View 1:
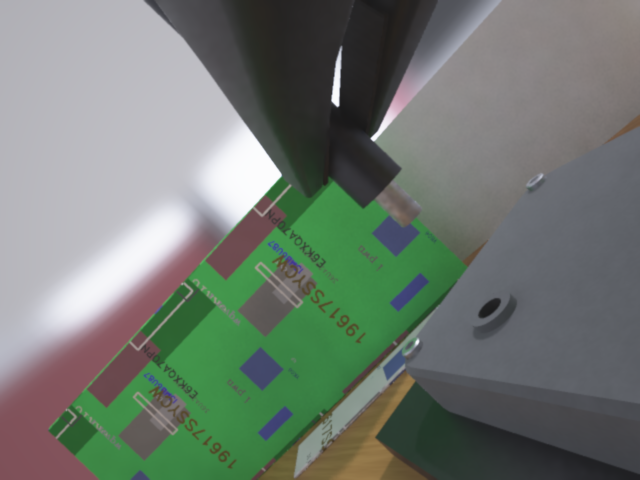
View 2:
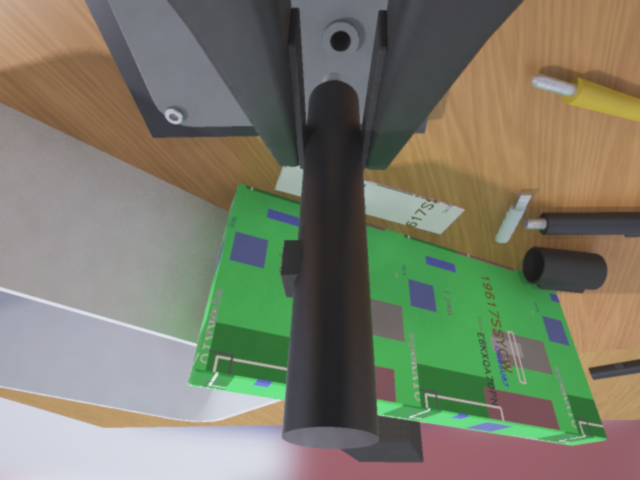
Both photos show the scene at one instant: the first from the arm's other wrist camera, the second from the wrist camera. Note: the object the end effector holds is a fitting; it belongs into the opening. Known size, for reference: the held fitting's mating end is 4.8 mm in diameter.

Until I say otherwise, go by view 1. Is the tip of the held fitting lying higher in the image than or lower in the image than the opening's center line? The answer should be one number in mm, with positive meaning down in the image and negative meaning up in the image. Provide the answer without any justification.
-2.0

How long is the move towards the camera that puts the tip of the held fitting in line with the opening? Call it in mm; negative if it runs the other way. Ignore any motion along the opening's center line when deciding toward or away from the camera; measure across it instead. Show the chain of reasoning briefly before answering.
View 1: tip at (412, 218), opening at (489, 308)
View 2: tip at (333, 83), opening at (340, 41)
Let g be the gap along the axis, d the offset away from view 1's camera, and s the offset downward in view 1
s ≈ -2.0 mm
In view 1 it looks 19.1 mm out along the axis: 0.92 g + 0.4 d + 0.01 s = 19.1
In view 2 it looks 7.5 mm out along the axis: 0.45 g + 0.8 d + 0.41 s = 7.5
Solving: g = 21.5 mm, d = -1.7 mm
Answer: -1.7

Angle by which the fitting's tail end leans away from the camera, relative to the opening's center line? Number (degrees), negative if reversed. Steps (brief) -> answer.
If it were straight, the fitting would be seen about 82° from end-on
It's seen about 80° from end-on
Its tail end leans 82 - 80 = 2° closer to the camera, so its tip points farther from the camera
Answer: -2
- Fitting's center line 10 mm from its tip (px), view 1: (371, 178)
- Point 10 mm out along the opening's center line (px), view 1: (449, 269)
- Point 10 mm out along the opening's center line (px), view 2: (339, 63)
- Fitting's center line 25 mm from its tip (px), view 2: (333, 165)
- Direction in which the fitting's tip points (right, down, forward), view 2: [0.03, -0.79, 0.62]
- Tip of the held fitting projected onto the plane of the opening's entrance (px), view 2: (336, 31)
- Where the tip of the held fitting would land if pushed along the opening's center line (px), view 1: (500, 303)

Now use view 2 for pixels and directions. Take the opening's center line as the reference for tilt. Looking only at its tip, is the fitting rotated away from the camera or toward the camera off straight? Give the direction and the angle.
Away from the camera, 2°

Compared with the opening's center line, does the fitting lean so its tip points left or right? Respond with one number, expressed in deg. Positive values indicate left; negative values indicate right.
1

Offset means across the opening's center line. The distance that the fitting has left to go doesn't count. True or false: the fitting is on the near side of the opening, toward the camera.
True
